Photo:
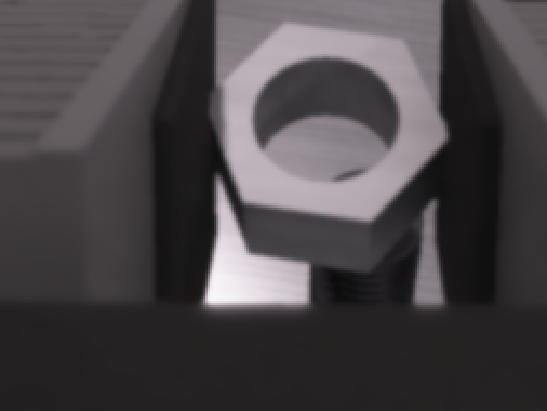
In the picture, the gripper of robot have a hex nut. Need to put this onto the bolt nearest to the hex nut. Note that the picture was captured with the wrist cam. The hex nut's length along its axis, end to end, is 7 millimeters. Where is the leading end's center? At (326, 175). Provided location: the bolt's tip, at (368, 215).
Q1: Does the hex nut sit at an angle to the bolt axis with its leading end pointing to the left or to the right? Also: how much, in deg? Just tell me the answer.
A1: Right, 1°
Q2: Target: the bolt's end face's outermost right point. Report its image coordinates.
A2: (423, 219)
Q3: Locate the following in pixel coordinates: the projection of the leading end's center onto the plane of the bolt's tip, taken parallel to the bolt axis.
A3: (322, 246)
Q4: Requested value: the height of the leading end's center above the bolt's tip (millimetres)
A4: 9 mm
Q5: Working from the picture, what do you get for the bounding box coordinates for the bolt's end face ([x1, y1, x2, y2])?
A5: [312, 167, 423, 265]
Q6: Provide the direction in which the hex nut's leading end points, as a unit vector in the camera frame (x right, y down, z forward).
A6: [-0.01, 0.58, 0.81]
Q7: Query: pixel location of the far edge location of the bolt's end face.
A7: (371, 167)
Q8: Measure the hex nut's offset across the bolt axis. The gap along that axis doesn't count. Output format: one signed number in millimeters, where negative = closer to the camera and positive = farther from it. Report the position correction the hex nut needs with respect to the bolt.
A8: 3
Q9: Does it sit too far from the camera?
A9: No.
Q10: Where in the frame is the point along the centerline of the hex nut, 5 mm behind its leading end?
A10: (326, 133)
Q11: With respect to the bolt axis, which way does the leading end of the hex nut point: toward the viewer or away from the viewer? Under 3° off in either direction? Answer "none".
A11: none
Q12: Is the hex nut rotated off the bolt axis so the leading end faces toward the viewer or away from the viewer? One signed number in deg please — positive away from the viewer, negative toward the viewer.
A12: +1
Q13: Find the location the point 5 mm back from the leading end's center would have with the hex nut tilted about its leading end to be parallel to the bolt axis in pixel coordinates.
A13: (328, 132)
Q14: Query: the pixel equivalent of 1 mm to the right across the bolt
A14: 14.6
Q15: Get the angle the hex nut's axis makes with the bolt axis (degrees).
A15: 2°
